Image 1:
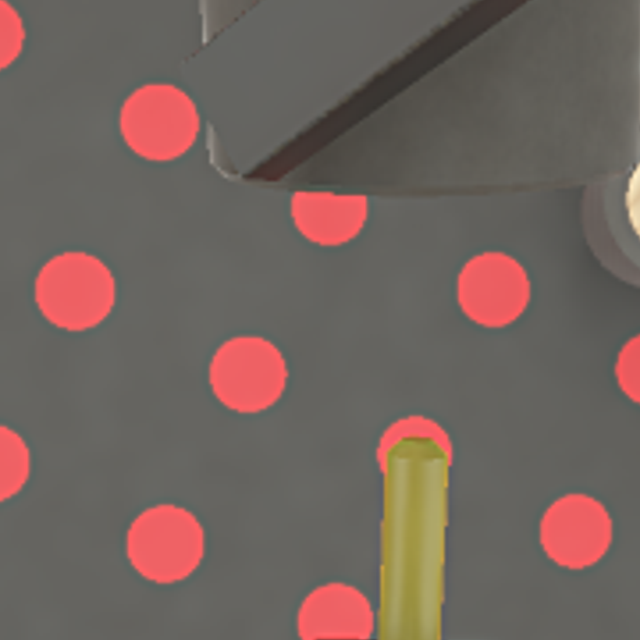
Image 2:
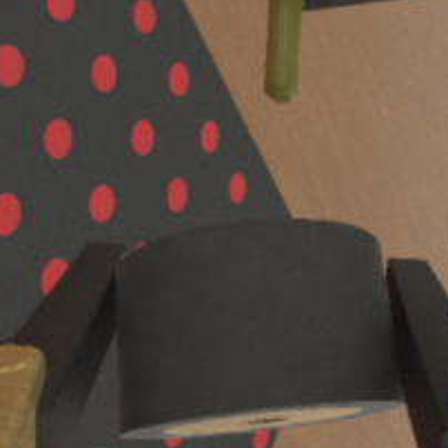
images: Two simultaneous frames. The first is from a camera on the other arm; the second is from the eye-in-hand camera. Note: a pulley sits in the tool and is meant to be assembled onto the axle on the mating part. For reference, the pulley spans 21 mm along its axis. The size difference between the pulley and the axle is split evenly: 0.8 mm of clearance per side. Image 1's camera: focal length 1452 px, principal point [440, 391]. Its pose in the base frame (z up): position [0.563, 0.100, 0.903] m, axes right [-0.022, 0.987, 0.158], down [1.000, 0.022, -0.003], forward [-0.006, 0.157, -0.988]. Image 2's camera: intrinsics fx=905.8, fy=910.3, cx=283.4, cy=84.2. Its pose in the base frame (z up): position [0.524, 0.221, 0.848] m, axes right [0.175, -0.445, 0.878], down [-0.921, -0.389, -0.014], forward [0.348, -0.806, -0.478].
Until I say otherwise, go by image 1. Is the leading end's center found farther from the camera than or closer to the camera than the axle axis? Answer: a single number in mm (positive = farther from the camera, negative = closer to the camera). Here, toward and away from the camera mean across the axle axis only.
+4
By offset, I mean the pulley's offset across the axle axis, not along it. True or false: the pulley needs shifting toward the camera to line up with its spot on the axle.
True
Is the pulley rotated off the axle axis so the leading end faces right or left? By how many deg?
Right, 3°
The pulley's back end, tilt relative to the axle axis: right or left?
Left
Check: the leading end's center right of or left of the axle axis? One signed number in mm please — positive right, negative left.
0
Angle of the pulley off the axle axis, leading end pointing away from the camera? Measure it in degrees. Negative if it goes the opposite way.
+8
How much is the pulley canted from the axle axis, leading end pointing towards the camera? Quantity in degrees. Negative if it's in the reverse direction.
-8
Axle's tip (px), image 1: [417, 439]
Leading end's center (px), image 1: [426, 166]
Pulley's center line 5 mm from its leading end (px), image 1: [425, 104]
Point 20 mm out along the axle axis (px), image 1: [428, 191]
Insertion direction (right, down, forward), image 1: [-0.04, 0.99, 0.14]
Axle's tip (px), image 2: [281, 99]
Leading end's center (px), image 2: [248, 255]
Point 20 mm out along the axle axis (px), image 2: [274, 238]
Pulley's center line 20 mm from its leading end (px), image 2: [263, 415]
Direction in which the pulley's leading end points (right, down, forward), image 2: [-0.11, -0.91, 0.41]
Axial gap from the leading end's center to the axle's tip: 22 mm
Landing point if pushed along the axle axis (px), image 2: [257, 102]
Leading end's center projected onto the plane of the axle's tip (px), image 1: [414, 431]
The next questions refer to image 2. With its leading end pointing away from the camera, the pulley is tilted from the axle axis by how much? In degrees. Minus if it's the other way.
0
